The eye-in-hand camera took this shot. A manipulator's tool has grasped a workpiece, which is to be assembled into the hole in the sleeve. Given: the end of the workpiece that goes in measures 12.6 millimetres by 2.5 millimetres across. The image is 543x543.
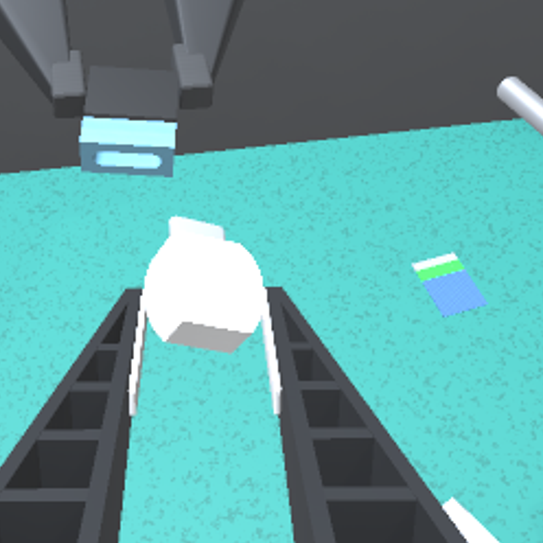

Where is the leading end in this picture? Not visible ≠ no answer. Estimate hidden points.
[196, 224]
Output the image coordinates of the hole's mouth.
[127, 159]
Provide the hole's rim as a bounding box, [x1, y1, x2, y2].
[93, 151, 160, 167]
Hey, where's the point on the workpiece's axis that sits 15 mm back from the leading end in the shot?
[202, 285]
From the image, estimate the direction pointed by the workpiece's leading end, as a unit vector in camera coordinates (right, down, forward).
[-0.08, -0.79, 0.61]
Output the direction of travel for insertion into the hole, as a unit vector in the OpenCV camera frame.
[0.03, -0.79, 0.61]
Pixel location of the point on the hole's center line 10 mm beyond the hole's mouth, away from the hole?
[123, 196]
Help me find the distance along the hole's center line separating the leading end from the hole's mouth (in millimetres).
12.0
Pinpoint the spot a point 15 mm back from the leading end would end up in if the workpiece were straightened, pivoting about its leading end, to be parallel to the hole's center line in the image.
[194, 285]
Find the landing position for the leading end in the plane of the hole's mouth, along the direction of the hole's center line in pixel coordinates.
[198, 180]
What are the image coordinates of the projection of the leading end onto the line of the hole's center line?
[122, 204]
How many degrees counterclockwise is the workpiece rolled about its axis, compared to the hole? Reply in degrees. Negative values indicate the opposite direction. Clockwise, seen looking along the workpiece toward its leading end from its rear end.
-23
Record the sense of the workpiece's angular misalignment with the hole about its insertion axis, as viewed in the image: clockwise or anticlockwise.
clockwise
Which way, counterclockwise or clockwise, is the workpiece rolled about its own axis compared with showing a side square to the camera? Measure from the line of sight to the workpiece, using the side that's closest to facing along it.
Clockwise
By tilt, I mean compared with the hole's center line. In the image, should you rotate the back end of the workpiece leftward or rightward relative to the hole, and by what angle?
Leftward, 6°
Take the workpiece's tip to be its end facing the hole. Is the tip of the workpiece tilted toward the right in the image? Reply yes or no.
no
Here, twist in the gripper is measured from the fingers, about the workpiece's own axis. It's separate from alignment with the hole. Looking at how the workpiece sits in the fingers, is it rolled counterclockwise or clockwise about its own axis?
Clockwise
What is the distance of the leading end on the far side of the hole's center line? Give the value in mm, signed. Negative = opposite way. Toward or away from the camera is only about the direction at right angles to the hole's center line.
5.1
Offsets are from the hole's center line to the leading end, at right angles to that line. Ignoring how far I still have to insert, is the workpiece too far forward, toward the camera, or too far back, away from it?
It's too far back.
